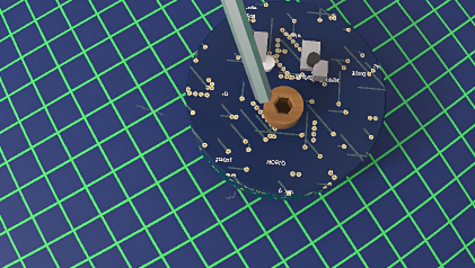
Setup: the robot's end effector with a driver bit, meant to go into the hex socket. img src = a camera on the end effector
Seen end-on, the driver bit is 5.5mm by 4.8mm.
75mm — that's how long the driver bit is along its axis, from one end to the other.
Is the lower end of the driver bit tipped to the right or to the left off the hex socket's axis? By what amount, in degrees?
24° right
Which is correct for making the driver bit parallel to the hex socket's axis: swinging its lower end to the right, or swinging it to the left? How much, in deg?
24° left
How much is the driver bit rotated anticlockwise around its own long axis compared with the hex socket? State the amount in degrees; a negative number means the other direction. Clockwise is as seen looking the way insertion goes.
11
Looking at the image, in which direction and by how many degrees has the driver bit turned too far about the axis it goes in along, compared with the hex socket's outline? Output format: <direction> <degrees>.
counterclockwise 11
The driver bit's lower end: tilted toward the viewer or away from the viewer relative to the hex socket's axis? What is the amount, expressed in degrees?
25° toward
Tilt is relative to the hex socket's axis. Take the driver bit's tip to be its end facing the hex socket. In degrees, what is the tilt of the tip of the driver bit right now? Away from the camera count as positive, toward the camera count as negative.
-25°
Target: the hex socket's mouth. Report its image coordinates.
(284, 104)
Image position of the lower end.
(264, 98)
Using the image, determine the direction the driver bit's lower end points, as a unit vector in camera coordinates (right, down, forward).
[0.30, 0.74, 0.60]
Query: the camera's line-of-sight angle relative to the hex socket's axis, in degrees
16
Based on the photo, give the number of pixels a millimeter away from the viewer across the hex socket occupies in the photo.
2.9
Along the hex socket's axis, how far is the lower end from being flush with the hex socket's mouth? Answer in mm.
8.0 mm
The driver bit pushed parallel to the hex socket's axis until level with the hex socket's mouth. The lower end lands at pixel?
(262, 104)
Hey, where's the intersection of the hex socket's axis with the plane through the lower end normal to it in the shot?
(286, 98)
